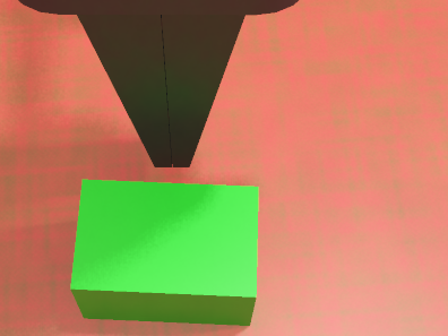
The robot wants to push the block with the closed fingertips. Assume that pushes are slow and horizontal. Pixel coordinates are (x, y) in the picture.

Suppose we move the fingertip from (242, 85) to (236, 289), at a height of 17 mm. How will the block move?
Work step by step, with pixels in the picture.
In the picture, it goes mostly down.
The center of mass is at (168, 254).
The push's line passes right of the center of mass.
Pushing down, right of the center of mass, turns it clockwise.
Answer: It slides, and turns clockwise by about 50° (seen from above).
